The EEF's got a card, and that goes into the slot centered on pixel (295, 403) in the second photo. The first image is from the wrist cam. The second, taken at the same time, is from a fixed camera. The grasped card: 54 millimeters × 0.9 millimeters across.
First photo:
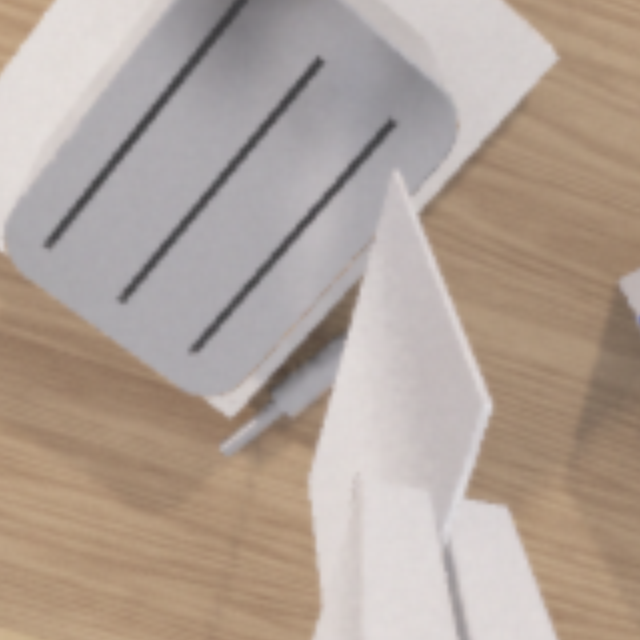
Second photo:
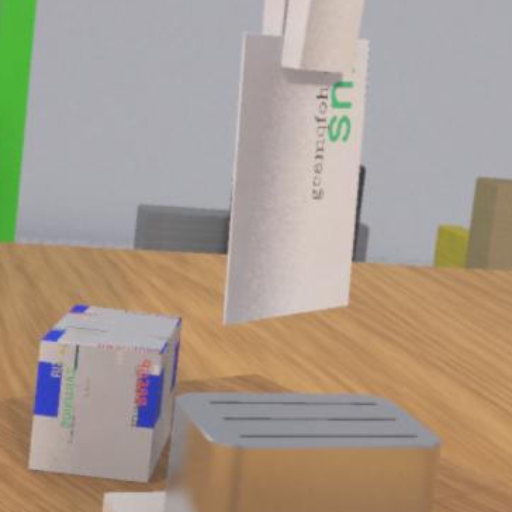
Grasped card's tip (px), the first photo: (351, 332)
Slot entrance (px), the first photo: (288, 242)
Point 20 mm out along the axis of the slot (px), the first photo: (289, 285)
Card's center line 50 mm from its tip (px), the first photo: (382, 476)
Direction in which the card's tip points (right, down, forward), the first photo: [-0.05, -0.46, 0.89]
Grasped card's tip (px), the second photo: (288, 314)
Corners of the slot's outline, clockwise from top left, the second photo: (210, 401), (374, 403), (376, 404), (212, 403)
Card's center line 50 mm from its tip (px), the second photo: (300, 155)
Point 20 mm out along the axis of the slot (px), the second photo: (303, 339)
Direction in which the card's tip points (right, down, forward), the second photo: [-0.08, 0.99, 0.14]
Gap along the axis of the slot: 25.0 mm
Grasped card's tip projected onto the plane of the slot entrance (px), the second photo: (279, 392)
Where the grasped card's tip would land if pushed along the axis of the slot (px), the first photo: (344, 275)

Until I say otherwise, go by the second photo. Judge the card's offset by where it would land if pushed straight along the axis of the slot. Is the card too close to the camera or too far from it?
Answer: Too far

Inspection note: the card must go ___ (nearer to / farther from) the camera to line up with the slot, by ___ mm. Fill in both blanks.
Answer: Nearer to, 10.2 mm

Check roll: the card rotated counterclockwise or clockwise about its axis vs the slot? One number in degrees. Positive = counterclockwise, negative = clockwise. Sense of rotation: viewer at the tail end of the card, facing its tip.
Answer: 26

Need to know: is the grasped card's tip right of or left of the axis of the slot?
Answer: Left

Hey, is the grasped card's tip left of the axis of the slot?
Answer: Yes

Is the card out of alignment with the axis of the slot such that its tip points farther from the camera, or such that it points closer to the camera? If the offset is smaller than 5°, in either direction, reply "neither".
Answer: neither

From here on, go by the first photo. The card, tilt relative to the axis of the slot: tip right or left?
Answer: Left

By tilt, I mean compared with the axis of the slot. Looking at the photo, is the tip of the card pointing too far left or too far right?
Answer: It's pointing too far left.
